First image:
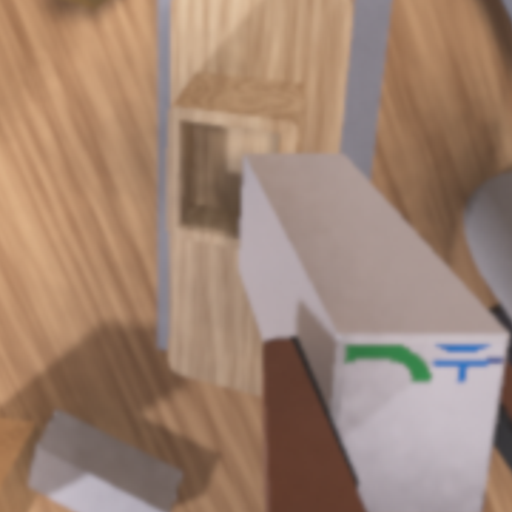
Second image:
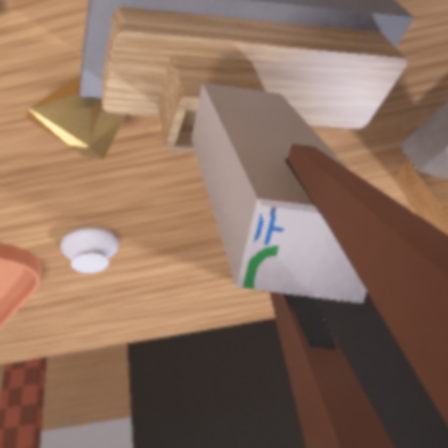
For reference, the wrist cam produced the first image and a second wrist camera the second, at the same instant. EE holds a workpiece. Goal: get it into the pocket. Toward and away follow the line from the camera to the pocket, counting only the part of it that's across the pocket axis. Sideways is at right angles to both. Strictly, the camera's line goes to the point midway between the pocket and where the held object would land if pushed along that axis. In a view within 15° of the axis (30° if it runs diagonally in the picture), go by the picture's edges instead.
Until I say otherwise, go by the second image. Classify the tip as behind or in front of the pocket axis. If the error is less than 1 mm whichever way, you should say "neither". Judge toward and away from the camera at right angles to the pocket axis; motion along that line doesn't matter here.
in front
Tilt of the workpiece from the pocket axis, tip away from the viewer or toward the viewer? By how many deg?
away, 21 degrees
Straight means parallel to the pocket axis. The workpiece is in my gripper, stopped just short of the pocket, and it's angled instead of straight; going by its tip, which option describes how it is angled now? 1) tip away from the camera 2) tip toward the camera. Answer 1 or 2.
1
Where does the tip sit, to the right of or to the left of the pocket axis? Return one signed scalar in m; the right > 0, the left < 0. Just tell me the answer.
0.0063
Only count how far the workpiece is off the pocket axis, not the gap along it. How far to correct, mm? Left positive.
6.3 mm
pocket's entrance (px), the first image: (227, 182)
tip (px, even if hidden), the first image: (289, 210)
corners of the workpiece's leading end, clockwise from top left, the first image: (247, 156), (338, 156), (329, 263), (242, 263)
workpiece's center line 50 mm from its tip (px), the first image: (401, 407)
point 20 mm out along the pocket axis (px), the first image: (205, 238)
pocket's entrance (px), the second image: (217, 128)
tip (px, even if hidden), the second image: (234, 115)
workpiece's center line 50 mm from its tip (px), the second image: (304, 239)
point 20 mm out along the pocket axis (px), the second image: (234, 182)
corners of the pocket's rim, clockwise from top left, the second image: (188, 105), (261, 110), (243, 149), (175, 145)
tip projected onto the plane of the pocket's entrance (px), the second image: (229, 100)
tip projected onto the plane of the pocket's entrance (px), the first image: (293, 193)
